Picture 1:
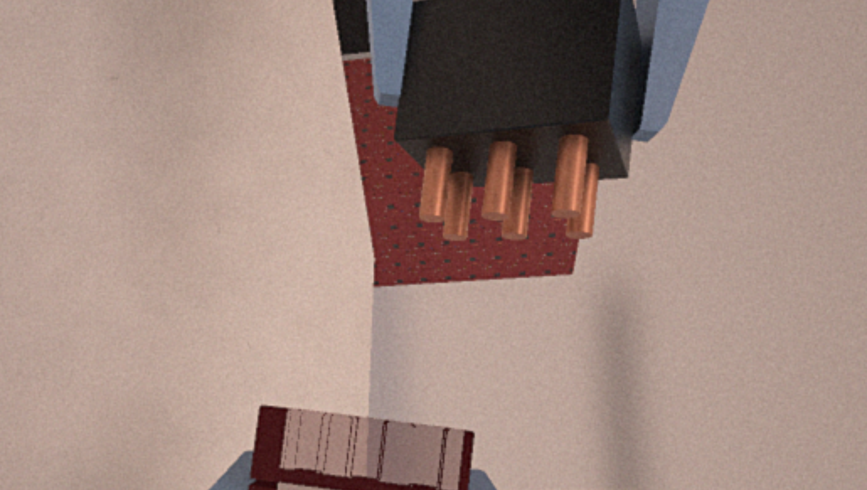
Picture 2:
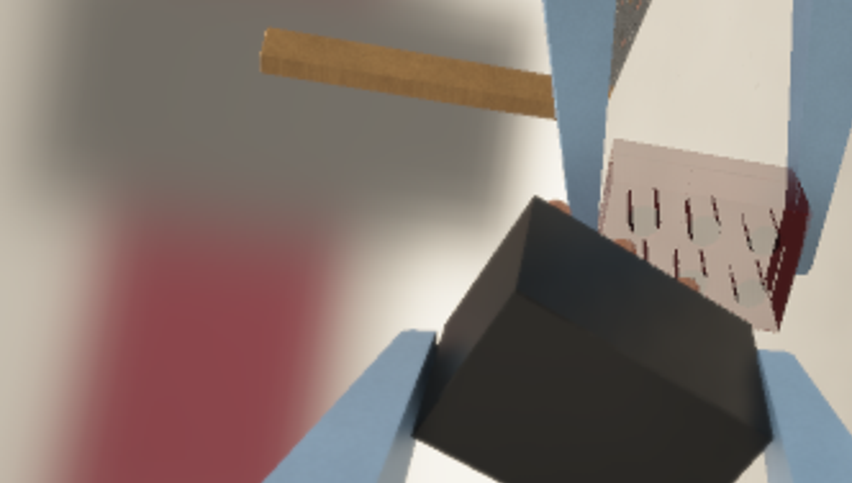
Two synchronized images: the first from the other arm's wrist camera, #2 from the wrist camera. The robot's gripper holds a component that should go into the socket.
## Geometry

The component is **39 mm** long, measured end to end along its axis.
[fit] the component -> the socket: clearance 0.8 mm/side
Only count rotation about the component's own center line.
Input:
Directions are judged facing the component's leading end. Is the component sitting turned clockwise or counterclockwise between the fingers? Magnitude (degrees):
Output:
counterclockwise, 30°
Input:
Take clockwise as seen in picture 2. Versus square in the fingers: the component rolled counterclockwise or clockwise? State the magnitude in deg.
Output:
clockwise, 30°
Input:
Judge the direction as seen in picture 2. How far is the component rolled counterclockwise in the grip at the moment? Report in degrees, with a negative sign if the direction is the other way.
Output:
-30
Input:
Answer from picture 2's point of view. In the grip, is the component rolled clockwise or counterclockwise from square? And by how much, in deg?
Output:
clockwise, 30°
